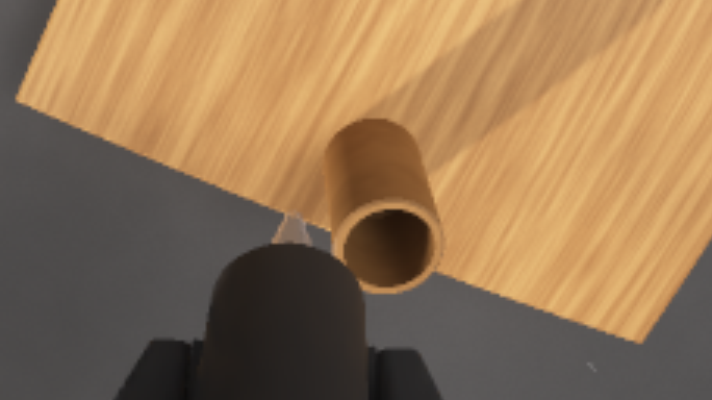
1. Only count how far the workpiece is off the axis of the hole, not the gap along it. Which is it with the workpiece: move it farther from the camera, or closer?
Move it farther from the camera, 10.0 mm.
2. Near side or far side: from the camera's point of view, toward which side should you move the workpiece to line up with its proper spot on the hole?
Far side
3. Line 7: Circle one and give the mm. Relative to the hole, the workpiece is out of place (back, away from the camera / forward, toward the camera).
Forward, toward the camera, 10.0 mm
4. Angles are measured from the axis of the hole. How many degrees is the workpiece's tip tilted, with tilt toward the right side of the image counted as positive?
3°
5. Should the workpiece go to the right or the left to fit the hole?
It should go to the right.
